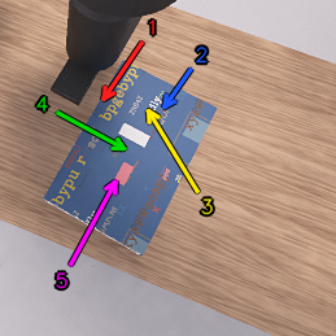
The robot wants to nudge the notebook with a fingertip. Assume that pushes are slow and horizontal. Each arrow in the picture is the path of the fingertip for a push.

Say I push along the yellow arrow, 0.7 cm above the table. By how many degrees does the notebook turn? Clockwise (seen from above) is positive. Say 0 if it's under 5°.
-33
